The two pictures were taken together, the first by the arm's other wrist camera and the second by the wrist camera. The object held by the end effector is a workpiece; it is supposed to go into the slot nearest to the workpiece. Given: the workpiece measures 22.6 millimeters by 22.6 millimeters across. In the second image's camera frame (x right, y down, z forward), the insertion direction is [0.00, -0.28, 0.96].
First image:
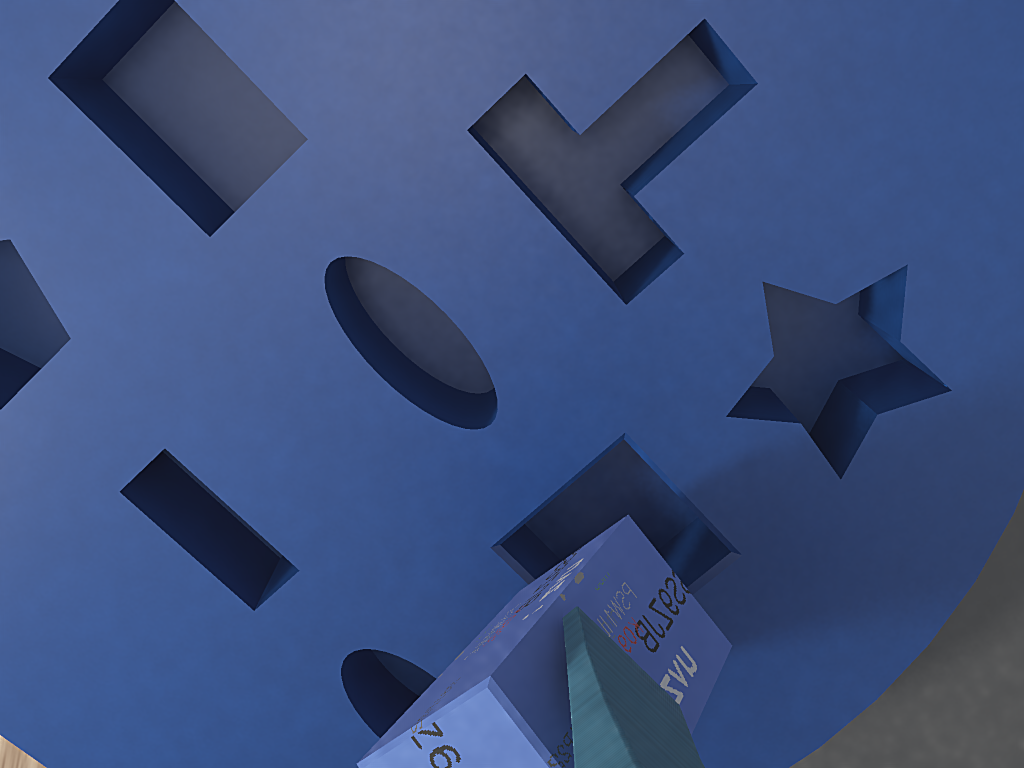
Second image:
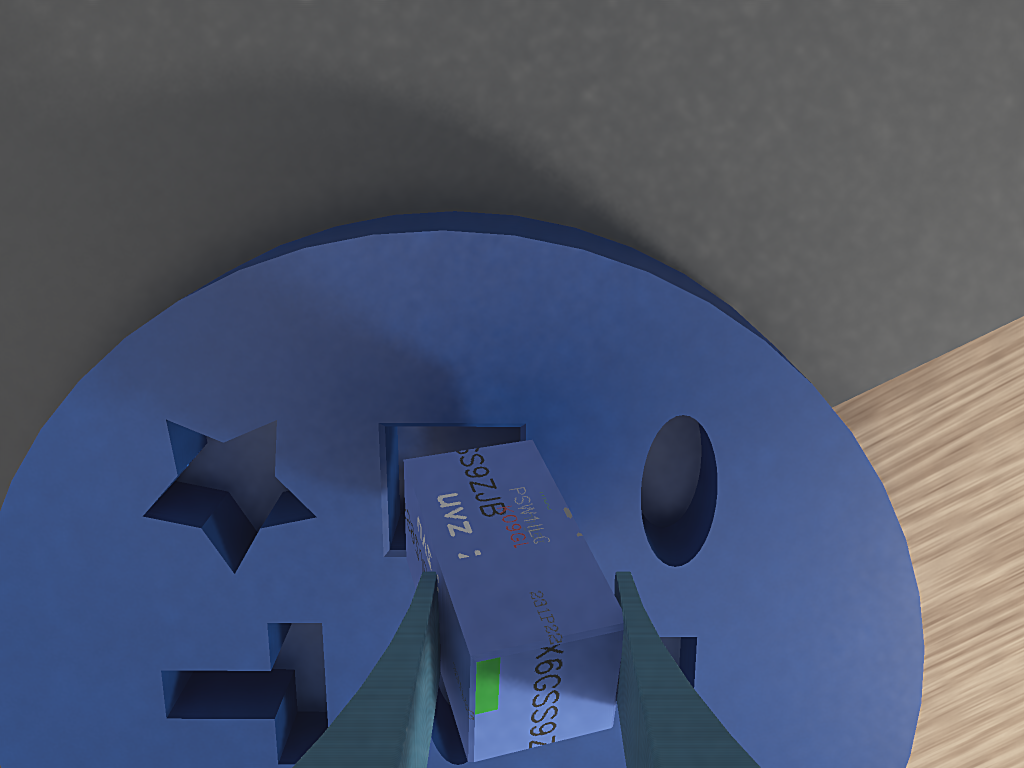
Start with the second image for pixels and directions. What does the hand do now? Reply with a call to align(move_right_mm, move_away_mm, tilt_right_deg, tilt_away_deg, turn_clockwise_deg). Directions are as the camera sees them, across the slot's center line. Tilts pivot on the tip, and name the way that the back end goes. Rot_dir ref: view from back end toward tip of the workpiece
align(-2.7, 3.8, -20, -15, 0)
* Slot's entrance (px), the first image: [616, 551]
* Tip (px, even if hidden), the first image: [622, 615]
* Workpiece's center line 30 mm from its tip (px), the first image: [539, 734]
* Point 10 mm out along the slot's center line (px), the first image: [624, 583]
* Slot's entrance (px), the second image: [453, 491]
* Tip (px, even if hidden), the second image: [467, 498]
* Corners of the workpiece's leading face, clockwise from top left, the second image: [406, 459], [527, 441], [522, 532], [409, 553]
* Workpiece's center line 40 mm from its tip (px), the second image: [538, 672]
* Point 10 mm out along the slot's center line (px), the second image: [449, 513]
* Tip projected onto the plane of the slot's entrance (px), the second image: [470, 475]
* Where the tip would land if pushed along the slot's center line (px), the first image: [614, 579]
